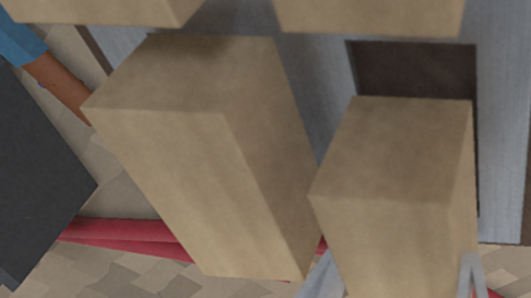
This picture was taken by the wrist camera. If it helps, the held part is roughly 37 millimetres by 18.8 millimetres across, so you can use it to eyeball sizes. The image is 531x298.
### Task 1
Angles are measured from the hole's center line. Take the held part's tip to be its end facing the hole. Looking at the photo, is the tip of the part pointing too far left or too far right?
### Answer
It's pointing too far right.
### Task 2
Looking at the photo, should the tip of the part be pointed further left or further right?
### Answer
It should be pointed further left.
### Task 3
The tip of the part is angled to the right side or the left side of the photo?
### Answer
It is angled to the right side.
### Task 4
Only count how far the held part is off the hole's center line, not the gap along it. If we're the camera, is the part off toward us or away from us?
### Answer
away from us
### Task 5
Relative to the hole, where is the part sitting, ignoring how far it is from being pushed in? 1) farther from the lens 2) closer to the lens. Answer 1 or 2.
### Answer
1
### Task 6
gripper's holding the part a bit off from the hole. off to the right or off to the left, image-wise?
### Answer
to the right
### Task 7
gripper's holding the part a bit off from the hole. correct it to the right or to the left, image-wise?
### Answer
to the left
